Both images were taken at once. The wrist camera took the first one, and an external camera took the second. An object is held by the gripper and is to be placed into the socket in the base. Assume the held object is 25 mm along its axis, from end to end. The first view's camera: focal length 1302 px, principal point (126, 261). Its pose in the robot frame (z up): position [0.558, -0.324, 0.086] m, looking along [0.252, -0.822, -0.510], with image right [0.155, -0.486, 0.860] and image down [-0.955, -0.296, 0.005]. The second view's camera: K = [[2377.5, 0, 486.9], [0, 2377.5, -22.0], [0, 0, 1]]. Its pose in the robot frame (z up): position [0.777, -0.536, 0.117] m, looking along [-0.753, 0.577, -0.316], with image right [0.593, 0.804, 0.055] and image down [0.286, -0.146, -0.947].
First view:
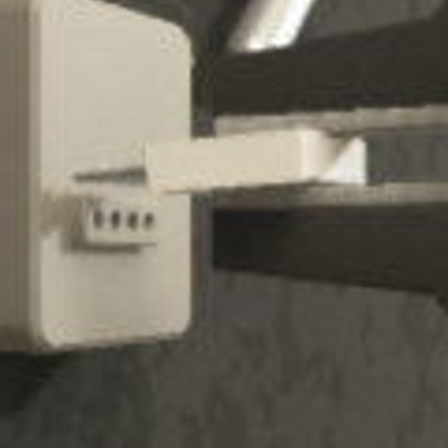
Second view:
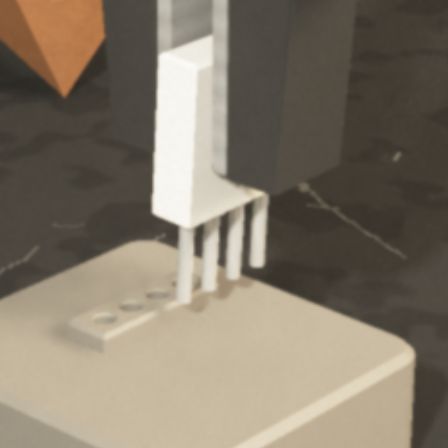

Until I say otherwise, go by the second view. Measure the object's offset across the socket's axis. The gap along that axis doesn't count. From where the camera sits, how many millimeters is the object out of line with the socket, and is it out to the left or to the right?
7.2 mm, to the right
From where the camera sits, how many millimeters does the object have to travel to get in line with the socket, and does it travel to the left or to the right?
7.2 mm, to the left
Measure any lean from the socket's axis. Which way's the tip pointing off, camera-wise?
Away from the camera.
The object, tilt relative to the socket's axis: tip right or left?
left
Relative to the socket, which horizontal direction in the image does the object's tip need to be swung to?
Right
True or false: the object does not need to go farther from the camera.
True
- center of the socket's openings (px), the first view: (124, 221)
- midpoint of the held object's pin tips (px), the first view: (104, 178)
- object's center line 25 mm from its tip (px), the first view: (336, 159)
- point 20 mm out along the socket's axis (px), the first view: (299, 219)
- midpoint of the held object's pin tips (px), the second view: (220, 282)
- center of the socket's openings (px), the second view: (144, 300)
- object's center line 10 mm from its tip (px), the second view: (225, 187)
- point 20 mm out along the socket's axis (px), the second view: (146, 103)
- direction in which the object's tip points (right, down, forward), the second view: [-0.09, 0.94, 0.34]
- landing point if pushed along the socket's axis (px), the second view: (220, 293)
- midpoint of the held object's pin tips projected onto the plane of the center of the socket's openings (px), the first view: (95, 178)
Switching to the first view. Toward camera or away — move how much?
5.7 mm away from the camera.
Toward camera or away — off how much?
5.7 mm toward the camera.
